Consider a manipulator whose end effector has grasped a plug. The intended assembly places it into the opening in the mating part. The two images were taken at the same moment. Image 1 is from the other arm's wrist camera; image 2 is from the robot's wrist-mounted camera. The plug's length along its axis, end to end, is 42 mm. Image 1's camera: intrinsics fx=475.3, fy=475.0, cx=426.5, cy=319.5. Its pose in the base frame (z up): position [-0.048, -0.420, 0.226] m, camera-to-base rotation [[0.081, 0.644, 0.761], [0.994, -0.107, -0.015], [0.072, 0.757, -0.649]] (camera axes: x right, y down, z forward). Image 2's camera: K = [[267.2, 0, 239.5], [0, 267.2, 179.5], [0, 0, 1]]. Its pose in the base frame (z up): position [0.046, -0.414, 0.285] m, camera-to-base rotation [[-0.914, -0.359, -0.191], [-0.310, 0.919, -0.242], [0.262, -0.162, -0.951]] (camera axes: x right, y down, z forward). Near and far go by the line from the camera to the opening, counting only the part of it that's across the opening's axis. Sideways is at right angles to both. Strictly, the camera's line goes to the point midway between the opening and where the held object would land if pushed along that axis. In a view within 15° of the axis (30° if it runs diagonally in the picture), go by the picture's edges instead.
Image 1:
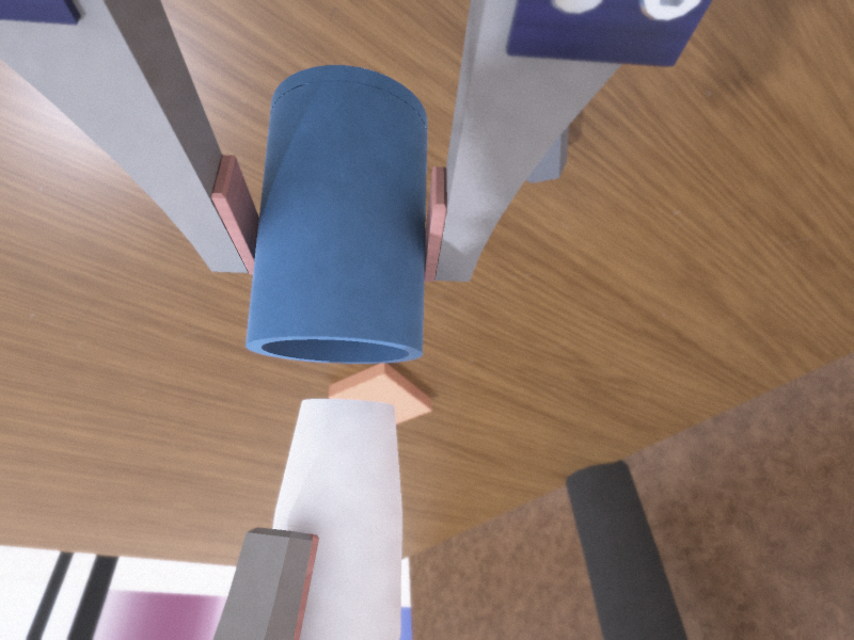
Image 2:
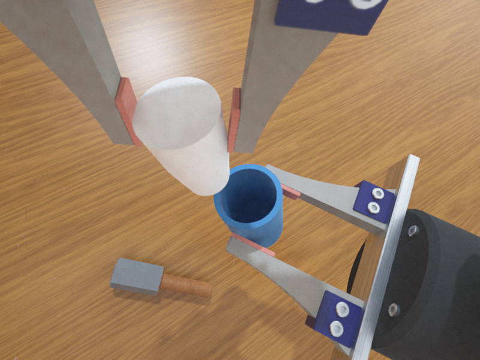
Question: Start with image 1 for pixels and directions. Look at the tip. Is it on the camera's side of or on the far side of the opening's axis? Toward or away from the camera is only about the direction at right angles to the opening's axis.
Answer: Far side
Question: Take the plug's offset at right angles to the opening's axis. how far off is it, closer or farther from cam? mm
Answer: farther, 17.3 mm
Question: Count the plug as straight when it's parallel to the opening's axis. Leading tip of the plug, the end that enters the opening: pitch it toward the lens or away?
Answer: Toward the lens
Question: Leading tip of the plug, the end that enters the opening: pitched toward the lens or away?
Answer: Away
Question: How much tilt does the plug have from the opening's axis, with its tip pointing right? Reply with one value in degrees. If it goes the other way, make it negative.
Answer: +1
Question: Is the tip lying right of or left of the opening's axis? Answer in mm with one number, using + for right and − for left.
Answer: +2.8
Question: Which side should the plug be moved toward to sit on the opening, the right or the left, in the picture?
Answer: left
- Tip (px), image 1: (349, 403)
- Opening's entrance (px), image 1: (337, 352)
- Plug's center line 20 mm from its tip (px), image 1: (340, 505)
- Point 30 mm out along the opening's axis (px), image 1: (325, 534)
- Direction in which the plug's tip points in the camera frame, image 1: [0.04, -0.96, 0.26]
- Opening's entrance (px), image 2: (247, 194)
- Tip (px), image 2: (207, 175)
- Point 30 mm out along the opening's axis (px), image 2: (236, 161)
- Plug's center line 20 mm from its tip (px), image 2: (195, 150)
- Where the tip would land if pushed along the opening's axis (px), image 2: (212, 182)
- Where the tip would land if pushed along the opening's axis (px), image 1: (351, 365)
